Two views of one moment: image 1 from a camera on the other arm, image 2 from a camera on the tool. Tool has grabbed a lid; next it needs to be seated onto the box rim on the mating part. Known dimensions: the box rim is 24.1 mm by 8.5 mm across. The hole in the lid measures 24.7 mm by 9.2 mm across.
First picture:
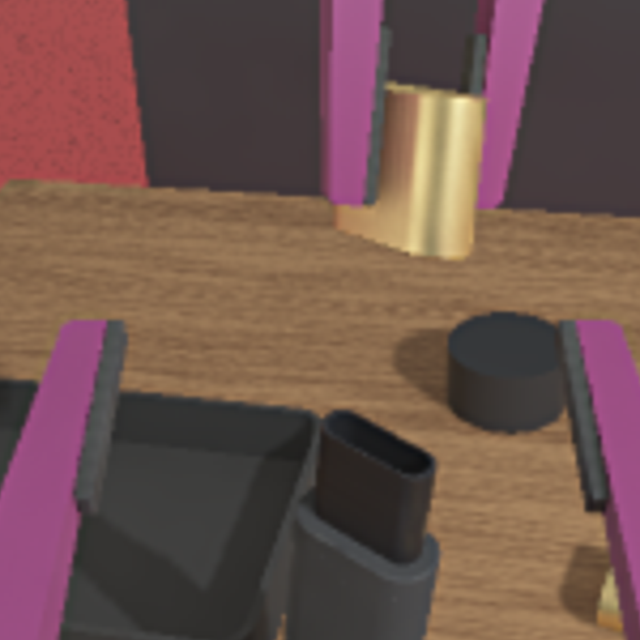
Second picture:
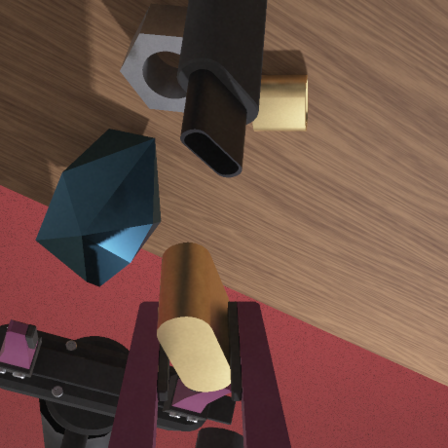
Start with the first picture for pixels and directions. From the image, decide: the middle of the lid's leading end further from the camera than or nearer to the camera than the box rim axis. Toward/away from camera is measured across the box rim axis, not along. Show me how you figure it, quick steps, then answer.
The first picture: leading end at (400, 240), box rim at (378, 443)
The second picture: leading end at (196, 282), box rim at (212, 154)
Let g be the gap along the axis, d the offset away from the first picture's camera, and s the offset to the right in the first picture
s ≈ -1.0 mm
In the first picture it looks 33.4 mm out along the axis: 0.75 g + 0.67 d = 33.4
In the second picture it looks 32.2 mm out along the axis: 0.79 g - 0.58 d + 0.21 s = 32.2
Solving: g = 42.6 mm, d = 2.2 mm
So: Further

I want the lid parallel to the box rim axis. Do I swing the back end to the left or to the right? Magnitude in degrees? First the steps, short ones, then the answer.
Leading end at (400, 240)
20 mm back along its center line: (411, 118)
If it were straight, that would be at (415, 131)
The difference has a component of 5.6 px to the left
At about 6.36 px/mm, that's 5.6 / 6.36 = 0.9 mm
Its back end leans asin(0.9 / 20) = 3° that way, so its leading end points to the right
So: Right, 3°

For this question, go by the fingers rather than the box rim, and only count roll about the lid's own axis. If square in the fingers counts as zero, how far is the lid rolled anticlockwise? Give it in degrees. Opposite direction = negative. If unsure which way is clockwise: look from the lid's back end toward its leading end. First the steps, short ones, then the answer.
Across its leading end, its midline runs from (370, 242) to (429, 238)
Square in the fingers, that would run from (365, 240) to (435, 240)
So it's rolled about 18° anticlockwise
So: 18

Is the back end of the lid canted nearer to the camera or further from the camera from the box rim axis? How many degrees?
Further, 21°

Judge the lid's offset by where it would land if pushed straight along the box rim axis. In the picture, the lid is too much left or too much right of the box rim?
Too much left

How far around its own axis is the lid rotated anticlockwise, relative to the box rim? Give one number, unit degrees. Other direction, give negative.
-19
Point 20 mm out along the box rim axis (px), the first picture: (390, 358)
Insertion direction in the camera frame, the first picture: [-0.08, 0.82, 0.57]
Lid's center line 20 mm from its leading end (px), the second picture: (196, 341)
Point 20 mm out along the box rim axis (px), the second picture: (205, 212)
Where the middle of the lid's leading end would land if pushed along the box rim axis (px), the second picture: (212, 149)
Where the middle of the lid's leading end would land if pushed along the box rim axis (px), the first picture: (374, 434)

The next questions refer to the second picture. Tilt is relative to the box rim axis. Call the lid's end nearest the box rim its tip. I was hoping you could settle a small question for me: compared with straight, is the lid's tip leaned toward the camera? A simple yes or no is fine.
No
